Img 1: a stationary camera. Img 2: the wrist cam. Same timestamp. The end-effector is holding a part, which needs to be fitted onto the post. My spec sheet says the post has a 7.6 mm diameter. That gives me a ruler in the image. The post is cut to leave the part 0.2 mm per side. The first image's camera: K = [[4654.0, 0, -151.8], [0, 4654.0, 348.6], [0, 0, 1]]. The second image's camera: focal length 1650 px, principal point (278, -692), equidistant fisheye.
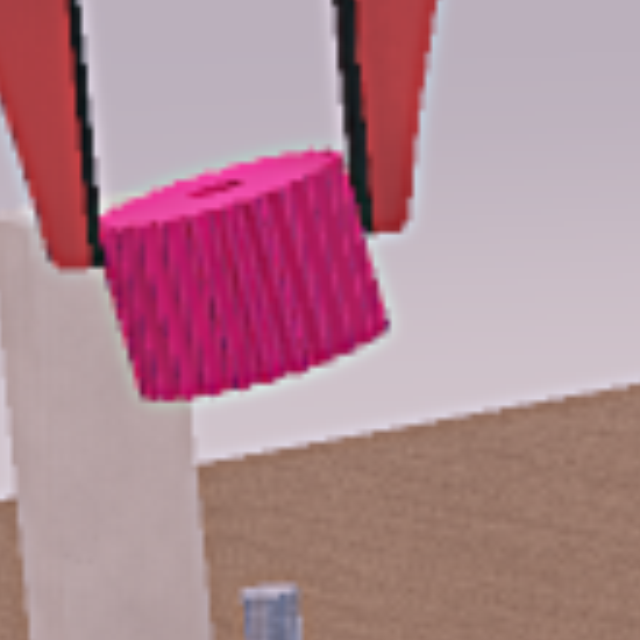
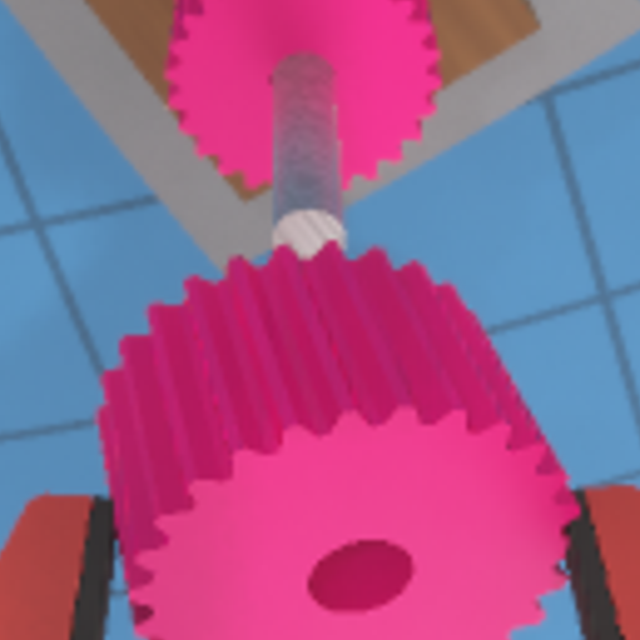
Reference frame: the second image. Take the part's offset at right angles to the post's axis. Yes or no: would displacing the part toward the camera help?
No
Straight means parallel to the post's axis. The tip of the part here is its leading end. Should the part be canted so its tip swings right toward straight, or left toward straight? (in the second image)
Right
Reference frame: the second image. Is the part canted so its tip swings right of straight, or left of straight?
Left
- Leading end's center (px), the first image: (264, 359)
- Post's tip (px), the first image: (270, 590)
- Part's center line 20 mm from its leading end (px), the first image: (222, 216)
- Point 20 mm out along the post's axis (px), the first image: (256, 443)
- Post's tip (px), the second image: (308, 239)
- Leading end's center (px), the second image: (296, 401)
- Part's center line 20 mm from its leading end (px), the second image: (349, 546)
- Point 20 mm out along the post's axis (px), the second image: (312, 348)
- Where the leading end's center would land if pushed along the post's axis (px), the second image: (293, 221)
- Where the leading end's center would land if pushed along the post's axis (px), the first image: (285, 591)
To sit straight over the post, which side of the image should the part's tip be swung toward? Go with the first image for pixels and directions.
Left
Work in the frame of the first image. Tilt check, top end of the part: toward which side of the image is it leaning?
Left
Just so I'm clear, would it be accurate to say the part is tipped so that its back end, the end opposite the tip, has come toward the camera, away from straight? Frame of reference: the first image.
Yes
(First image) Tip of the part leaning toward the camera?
No
